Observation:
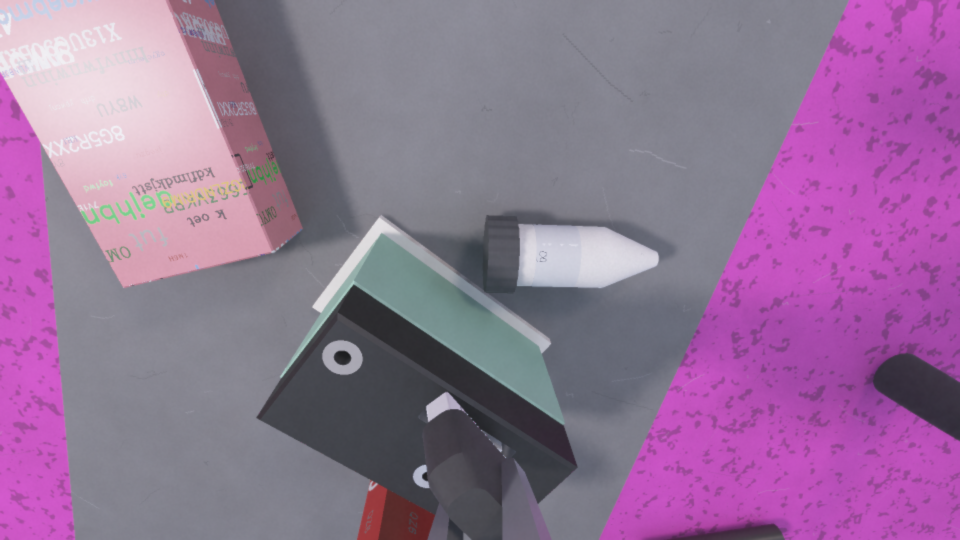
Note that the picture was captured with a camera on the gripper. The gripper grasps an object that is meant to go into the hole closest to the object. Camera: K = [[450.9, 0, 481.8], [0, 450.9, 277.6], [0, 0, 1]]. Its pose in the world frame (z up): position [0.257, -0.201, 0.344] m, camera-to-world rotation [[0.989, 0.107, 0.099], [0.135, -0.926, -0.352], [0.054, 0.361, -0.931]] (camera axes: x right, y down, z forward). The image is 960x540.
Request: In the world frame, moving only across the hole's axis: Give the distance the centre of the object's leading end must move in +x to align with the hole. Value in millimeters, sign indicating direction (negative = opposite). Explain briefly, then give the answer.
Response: Move right ≈ -0.1 mm, along [0.99, 0.15, 0.00]
Move away from the camera ≈ 4.1 mm, along [0.15, -0.99, 0.00]
x: -0.1 × 0.99 + 4.1 × 0.15 = 0.5 mm
Final answer: 0.5

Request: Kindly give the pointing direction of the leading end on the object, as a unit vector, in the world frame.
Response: [-0.14, -0.08, -0.99]

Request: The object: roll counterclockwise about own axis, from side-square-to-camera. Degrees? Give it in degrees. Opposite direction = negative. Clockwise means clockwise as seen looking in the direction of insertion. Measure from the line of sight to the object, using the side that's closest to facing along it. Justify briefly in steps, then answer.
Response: Across its leading end, its midline runs from x=458, y=442 to x=479, y=427
Square to the camera, that would run from x=456, y=438 to x=481, y=430
So it's rolled about 22° counterclockwise
Final answer: 22

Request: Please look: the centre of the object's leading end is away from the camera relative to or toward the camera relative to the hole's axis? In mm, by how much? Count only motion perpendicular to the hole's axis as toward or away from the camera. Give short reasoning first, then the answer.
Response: Leading end at x=468, y=434, hole at x=468, y=435
Gap along the axis ≈ 4.7 mm
Pushed straight in, it lands at x=468, y=423
Its miss has a component of 11.9 px toward the camera
Scale that way ≈ 2.91 px/mm
Offset = 11.9 / 2.91 = 4.1 mm
Final answer: 4.1 mm toward

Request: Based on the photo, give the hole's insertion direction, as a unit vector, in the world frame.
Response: [0.00, 0.00, -1.00]

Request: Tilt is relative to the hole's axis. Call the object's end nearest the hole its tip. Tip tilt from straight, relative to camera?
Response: 3° away from the camera.

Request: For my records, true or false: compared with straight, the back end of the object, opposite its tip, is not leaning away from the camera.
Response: True

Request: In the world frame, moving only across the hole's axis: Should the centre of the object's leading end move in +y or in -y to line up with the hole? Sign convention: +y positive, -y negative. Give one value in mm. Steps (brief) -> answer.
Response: Move right ≈ -0.1 mm, along [0.99, 0.15, 0.00]
Move away from the camera ≈ 4.1 mm, along [0.15, -0.99, 0.00]
y: -0.1 × 0.15 + 4.1 × -0.99 = -4.1 mm
Final answer: -4.1

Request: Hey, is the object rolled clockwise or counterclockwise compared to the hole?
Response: clockwise

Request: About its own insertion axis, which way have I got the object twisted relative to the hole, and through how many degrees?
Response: Clockwise, through 17 degrees.

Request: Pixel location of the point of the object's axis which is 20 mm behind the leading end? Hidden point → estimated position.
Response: x=483, y=489

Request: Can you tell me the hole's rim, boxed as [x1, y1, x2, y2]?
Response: [416, 399, 516, 468]

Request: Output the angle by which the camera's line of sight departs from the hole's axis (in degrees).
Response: 40

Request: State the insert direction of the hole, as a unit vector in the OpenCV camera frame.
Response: [-0.05, -0.36, 0.93]

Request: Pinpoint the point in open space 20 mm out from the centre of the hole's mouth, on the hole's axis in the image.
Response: x=470, y=492

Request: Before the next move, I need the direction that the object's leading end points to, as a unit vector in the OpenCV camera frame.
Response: [-0.20, -0.30, 0.93]

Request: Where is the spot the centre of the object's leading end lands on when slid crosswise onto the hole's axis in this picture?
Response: x=468, y=446

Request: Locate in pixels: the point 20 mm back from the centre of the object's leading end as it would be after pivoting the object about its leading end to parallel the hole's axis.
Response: x=470, y=495
